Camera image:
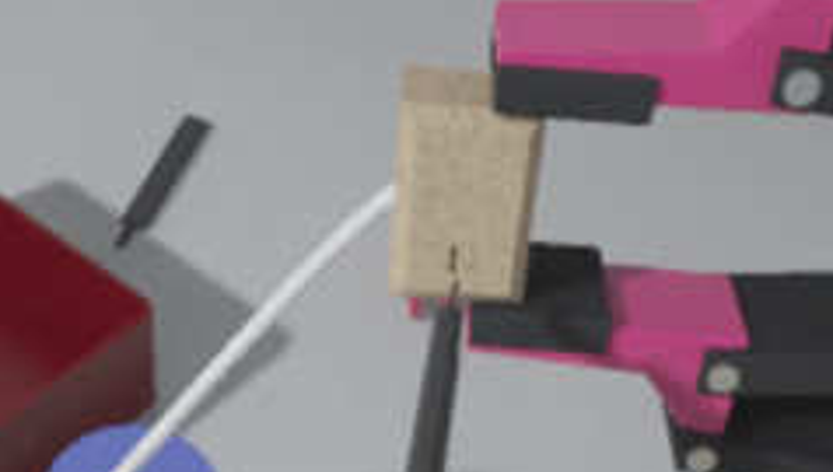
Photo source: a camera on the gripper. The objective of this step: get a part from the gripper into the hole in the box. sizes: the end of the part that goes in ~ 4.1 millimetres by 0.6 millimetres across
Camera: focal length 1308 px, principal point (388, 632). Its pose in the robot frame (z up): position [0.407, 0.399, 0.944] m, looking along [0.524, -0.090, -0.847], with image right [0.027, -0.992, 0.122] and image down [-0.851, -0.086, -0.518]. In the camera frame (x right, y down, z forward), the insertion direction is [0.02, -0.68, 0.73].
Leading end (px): (455, 292)
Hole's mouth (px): (453, 259)
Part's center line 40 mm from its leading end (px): (427, 461)
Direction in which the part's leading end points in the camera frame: [0.12, -0.67, 0.74]
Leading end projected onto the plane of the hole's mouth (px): (453, 249)
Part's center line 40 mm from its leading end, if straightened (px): (461, 465)
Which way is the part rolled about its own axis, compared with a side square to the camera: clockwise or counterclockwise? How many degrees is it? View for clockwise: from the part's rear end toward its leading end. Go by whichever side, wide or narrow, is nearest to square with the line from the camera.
Unclear from this view: probably between 21.0° clockwise and 10.0° counterclockwise. A closer look or another angle would help.
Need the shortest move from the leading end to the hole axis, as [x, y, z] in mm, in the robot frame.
[-0.4, -0.1, -1.5]
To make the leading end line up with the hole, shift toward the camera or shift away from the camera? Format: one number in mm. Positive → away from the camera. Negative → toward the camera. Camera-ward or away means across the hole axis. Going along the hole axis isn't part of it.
2
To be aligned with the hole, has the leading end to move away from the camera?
Yes
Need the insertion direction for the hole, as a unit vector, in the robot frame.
[0.96, -0.03, -0.27]
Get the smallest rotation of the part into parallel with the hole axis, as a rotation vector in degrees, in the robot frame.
[1, 0, 5]
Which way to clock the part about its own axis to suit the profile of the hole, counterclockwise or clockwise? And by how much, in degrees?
Hard to tell from this view: probably between 18.0° clockwise and 13.0° counterclockwise. I'd look again from closer, or from another side.
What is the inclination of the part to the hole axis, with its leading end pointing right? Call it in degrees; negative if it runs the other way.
5.5
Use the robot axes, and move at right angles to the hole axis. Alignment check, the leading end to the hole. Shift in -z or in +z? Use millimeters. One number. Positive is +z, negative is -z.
-2
